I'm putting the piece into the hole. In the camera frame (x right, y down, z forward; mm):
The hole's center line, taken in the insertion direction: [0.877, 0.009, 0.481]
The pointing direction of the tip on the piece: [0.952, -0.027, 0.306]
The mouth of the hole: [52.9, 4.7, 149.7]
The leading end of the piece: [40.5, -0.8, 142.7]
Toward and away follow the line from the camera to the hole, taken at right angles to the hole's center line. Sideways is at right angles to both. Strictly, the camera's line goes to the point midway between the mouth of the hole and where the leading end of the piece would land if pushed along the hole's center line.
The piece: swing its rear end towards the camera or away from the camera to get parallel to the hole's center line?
Towards

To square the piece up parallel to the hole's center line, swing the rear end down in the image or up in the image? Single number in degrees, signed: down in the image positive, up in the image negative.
-2

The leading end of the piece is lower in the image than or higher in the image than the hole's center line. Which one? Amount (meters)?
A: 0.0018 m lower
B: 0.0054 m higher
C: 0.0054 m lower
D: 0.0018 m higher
B
